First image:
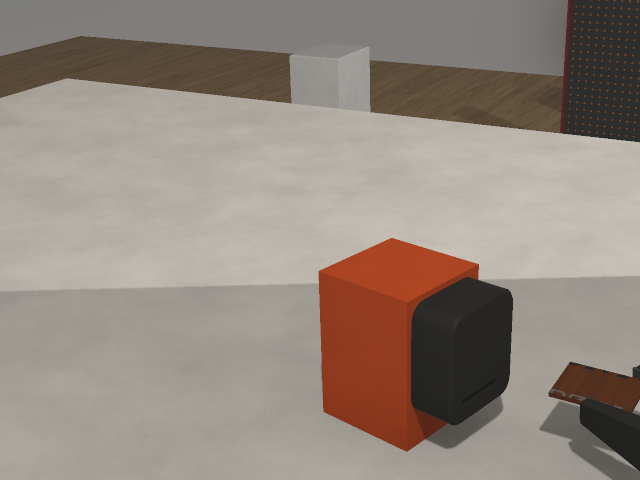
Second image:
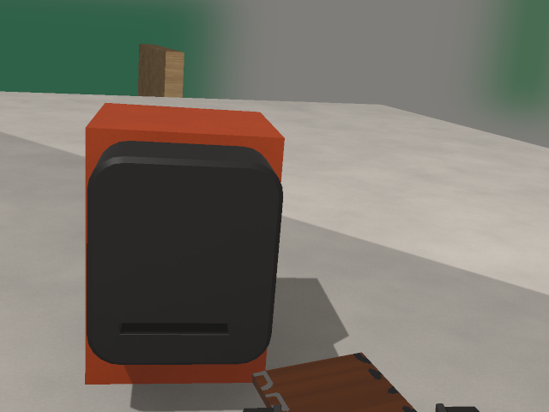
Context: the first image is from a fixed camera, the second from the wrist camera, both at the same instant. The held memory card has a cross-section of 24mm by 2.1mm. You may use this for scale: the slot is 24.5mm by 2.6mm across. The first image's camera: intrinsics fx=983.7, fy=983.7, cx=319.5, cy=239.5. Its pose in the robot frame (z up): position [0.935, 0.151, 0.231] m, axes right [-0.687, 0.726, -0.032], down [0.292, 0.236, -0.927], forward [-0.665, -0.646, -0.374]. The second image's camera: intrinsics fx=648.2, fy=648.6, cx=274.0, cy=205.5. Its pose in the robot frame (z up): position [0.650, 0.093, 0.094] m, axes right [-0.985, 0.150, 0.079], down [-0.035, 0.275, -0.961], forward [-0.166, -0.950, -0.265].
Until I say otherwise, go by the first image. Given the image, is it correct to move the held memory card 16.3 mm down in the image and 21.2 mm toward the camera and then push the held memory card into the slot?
No. Tilt the held memory card's back end 6 degrees down in the image and 9 degrees toward the camera, pivoting on its leading end. Twist it 5 degrees clockwise, as seen from its back end. Then make that move, and push it straight in.
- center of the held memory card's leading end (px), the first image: [559, 378]
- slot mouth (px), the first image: [480, 391]
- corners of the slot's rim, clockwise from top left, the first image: [462, 401], [497, 376], [497, 382], [461, 406]
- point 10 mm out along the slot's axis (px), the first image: [501, 400]
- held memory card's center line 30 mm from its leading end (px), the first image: [633, 398]
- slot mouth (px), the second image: [175, 328]
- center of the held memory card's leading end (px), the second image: [308, 366]
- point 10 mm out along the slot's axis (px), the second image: [175, 350]
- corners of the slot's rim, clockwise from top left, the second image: [120, 323], [229, 323], [228, 334], [119, 334]
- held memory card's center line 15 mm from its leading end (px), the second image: [338, 407]
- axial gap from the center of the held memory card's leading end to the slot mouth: 20.0 mm
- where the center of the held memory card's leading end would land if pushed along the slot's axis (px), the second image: [291, 322]
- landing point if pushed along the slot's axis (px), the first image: [517, 362]
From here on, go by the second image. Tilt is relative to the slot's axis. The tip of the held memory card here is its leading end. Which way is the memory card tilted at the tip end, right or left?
Left
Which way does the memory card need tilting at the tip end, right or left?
Right
